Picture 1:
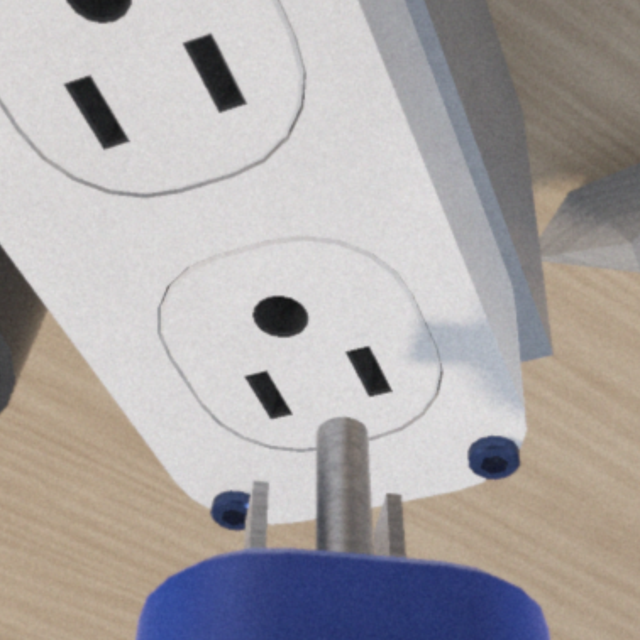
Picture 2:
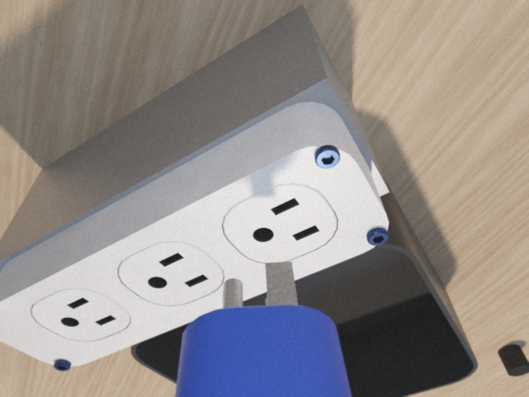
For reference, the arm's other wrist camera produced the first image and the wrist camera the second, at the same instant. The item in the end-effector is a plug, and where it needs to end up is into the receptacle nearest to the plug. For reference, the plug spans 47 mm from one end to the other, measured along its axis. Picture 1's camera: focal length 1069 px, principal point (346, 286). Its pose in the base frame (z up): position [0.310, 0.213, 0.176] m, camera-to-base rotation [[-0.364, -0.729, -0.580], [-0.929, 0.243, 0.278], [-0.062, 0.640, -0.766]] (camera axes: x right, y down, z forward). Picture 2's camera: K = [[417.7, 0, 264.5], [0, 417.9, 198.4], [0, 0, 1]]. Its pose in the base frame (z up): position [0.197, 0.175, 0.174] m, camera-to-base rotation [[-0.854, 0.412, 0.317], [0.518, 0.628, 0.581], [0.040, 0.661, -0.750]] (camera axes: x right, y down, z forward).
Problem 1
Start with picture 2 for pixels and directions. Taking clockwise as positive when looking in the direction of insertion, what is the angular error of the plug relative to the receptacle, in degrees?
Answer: 31°

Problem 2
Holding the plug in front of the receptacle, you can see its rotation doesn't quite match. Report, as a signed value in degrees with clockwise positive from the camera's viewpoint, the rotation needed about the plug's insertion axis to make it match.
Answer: -31 degrees

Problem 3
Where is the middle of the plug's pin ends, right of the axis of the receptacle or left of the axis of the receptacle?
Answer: left

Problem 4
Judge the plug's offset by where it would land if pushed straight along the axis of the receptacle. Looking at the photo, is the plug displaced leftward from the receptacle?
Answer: Yes

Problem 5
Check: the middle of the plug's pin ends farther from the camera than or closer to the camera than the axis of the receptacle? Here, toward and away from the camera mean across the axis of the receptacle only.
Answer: closer

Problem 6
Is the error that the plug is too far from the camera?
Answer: No

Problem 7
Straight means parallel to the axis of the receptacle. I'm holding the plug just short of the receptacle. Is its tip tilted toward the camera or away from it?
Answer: Away from the camera.
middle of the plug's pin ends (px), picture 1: (331, 471)
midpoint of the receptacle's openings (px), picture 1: (301, 353)
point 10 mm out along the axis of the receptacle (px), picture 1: (292, 417)
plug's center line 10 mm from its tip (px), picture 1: (332, 562)
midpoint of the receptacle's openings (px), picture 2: (280, 227)
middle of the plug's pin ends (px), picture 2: (257, 282)
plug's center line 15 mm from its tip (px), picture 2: (259, 334)
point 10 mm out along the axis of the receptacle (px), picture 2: (282, 253)
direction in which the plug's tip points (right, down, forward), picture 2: [-0.05, -0.59, 0.80]
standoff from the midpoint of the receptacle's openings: 22.6 mm
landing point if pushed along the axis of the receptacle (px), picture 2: (255, 218)
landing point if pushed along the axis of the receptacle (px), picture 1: (346, 312)

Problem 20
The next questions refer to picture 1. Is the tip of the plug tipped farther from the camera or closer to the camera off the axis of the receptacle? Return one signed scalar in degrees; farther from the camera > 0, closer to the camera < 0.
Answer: -1
